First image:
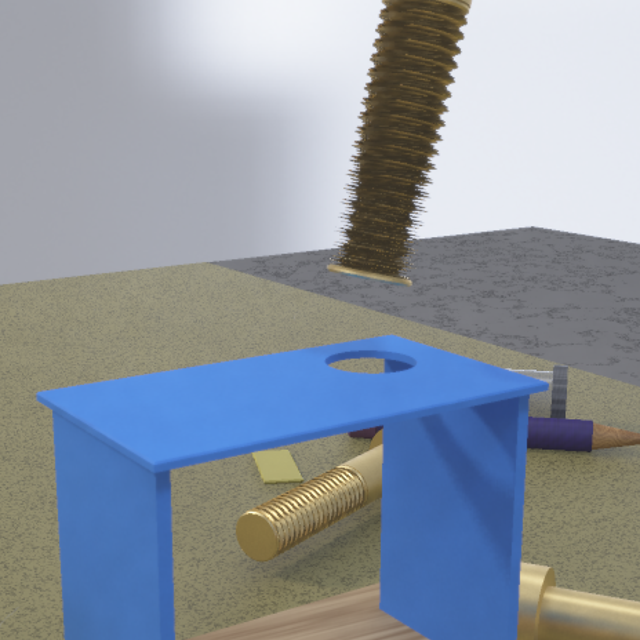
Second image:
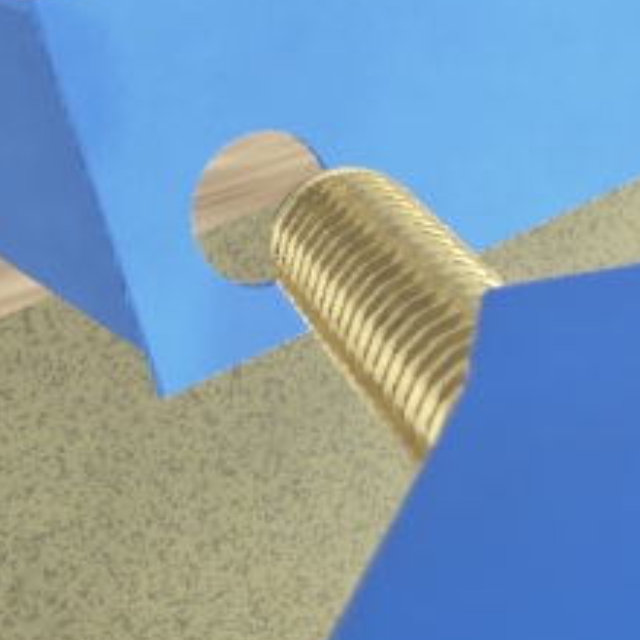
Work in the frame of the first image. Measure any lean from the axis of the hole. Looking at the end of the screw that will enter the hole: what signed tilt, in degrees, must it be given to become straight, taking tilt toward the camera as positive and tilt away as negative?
-9°

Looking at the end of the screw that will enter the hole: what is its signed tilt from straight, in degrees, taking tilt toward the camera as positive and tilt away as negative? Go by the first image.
9°

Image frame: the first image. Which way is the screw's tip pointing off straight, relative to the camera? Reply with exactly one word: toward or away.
toward

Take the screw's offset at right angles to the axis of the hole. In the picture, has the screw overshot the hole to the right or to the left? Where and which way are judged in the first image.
It has overshot to the left.

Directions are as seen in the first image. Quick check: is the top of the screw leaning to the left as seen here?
No.

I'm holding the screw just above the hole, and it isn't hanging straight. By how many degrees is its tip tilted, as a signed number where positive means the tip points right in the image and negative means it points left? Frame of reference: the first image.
-11°

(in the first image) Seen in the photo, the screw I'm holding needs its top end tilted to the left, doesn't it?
Yes
